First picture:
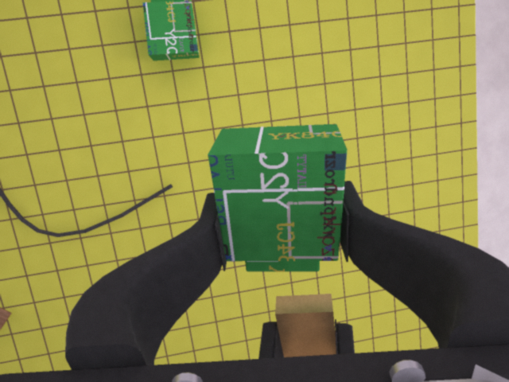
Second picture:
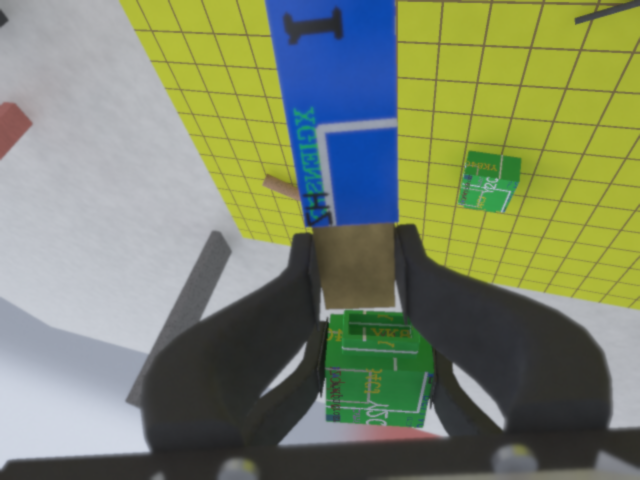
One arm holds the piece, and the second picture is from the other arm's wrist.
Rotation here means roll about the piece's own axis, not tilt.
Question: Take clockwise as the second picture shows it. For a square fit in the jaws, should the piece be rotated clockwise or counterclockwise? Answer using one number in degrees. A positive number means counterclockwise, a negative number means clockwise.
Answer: -4
